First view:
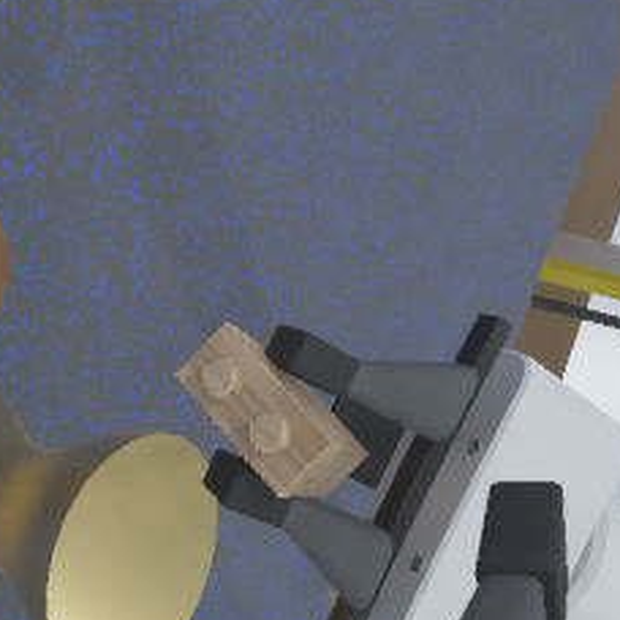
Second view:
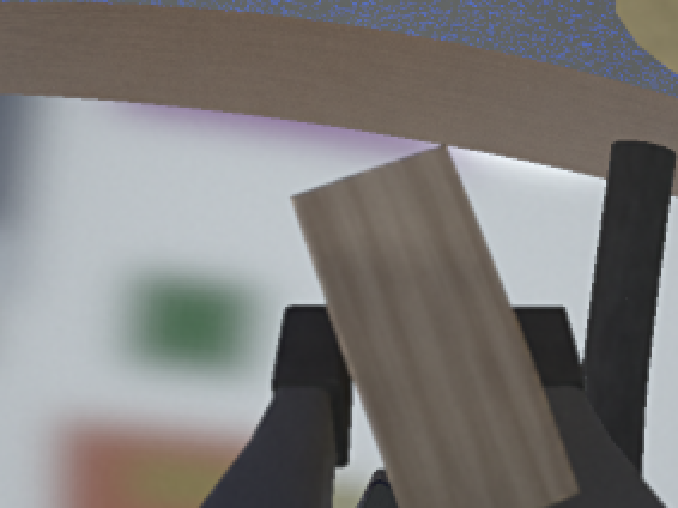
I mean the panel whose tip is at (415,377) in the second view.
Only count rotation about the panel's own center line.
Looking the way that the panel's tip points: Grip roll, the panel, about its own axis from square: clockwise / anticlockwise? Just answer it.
Anticlockwise
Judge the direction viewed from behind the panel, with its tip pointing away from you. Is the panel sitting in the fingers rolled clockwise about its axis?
No
